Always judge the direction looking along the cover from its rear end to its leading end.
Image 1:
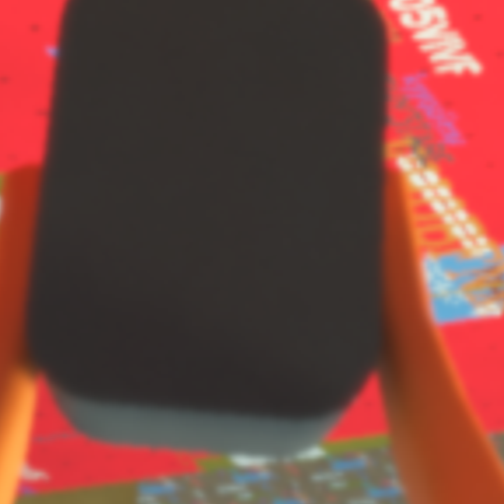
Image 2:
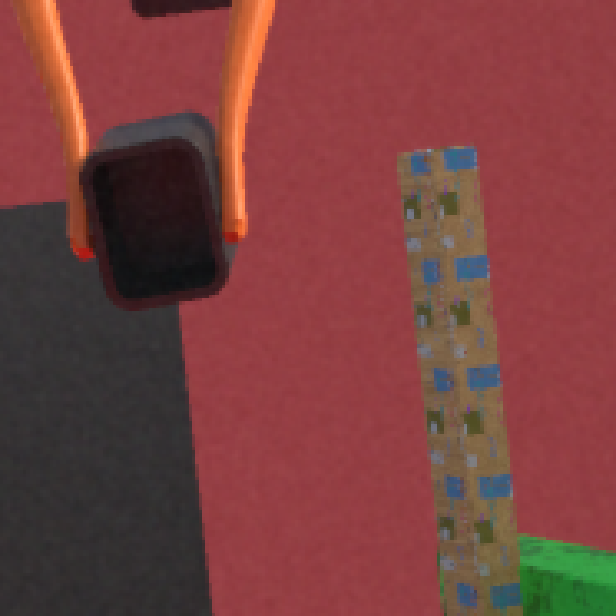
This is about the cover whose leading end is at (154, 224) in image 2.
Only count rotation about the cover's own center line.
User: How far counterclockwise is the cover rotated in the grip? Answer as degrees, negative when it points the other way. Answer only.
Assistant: -5
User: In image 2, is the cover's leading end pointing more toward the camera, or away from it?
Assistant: toward
